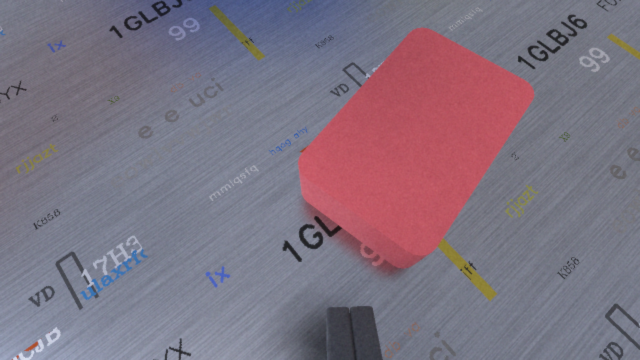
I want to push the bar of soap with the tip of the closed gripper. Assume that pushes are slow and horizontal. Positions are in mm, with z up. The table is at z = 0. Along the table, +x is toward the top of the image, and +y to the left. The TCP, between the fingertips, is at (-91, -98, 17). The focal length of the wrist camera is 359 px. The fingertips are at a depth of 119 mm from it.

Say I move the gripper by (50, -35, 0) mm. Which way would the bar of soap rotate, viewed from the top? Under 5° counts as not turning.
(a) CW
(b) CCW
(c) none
b

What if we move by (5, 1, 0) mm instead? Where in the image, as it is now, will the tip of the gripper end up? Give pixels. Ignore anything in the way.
(344, 312)

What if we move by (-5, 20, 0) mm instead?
(286, 344)

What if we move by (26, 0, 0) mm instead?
(346, 248)

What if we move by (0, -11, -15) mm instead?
(373, 328)

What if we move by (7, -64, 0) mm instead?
(535, 305)

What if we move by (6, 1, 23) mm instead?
(352, 305)
